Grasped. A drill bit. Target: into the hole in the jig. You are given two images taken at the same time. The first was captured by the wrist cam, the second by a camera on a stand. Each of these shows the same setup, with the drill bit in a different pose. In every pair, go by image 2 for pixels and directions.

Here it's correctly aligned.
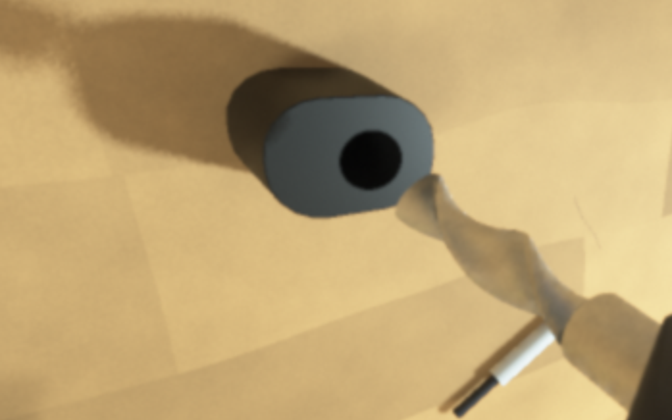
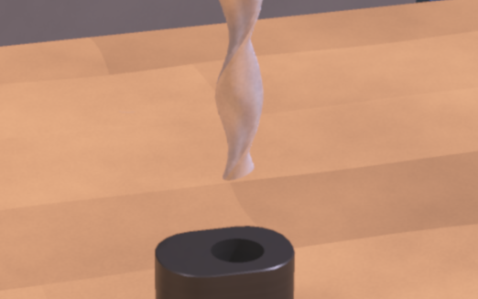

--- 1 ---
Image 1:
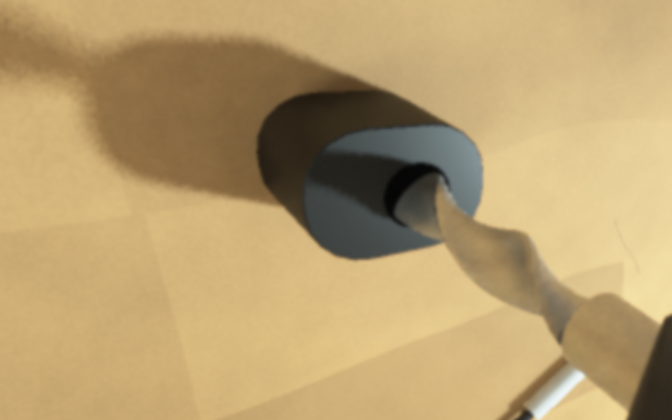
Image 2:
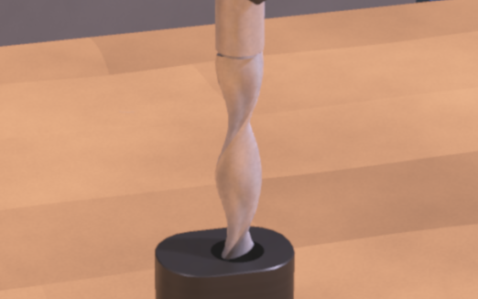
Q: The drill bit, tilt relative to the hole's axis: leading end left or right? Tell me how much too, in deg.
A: 0°
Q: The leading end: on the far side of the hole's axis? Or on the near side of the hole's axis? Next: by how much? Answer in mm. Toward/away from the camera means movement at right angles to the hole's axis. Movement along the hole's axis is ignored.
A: 0.0 mm
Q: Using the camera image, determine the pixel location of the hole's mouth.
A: (237, 250)
